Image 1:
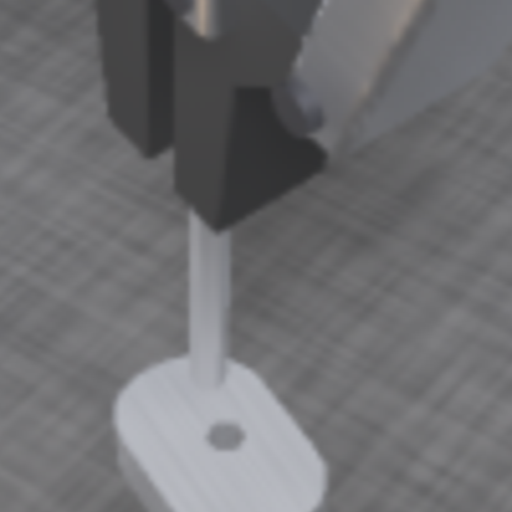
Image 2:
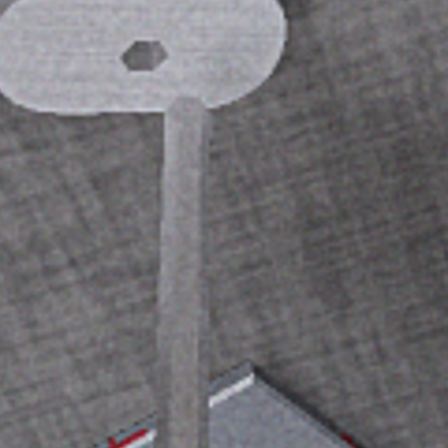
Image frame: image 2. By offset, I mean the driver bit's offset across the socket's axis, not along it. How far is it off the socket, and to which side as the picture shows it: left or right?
3.0 mm to the right
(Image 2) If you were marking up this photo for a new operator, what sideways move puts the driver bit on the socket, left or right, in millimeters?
Left, 3.0 mm
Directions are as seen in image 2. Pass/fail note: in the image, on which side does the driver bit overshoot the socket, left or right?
Right
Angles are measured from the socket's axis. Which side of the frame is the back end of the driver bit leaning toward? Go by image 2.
Left
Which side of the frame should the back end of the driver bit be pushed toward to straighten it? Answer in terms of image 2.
Right
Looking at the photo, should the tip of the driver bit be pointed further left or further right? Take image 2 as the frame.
It should be pointed further left.
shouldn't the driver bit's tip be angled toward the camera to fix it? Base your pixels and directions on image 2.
yes
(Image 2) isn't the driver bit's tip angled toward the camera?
no
